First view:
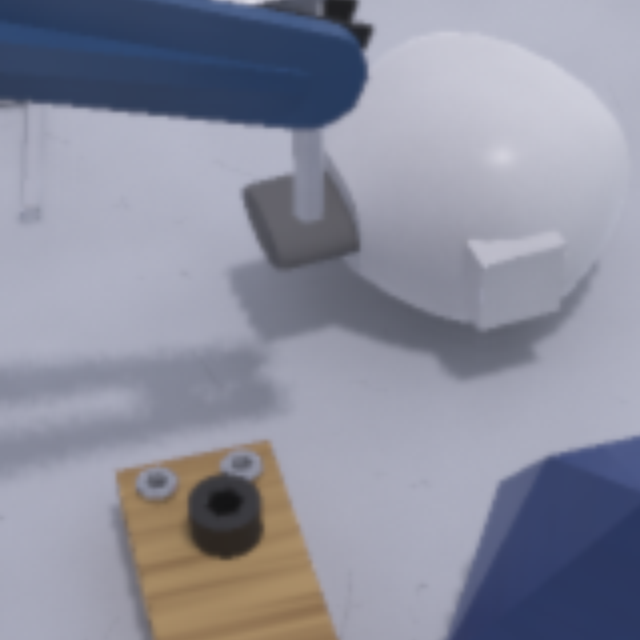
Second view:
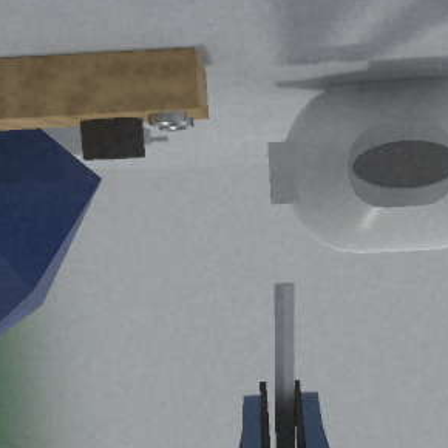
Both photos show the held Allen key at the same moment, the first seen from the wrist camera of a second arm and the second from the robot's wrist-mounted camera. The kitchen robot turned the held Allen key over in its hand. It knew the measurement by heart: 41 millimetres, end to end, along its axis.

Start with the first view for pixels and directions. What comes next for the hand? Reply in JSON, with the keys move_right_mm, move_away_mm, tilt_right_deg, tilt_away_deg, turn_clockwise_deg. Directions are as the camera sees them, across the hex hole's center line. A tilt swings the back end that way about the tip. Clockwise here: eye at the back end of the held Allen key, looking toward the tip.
{"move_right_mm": -14.4, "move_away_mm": -31.5, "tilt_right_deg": 0, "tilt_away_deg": 3, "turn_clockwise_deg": 6}
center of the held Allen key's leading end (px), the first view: [309, 213]
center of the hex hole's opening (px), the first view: [224, 501]
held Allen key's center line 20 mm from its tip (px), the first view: [307, 104]
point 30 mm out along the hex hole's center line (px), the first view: [210, 347]
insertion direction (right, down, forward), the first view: [0.10, 0.73, 0.67]
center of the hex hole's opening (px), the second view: [114, 158]
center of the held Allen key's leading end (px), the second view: [284, 283]
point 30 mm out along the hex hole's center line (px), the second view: [129, 331]
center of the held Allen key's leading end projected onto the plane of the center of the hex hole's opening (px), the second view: [277, 153]
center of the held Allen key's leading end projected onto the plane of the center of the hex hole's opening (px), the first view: [313, 341]
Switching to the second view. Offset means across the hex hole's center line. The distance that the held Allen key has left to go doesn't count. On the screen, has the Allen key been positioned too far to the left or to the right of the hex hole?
It has been positioned too far to the right.
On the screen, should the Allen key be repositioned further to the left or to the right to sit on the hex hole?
It should be repositioned further to the left.
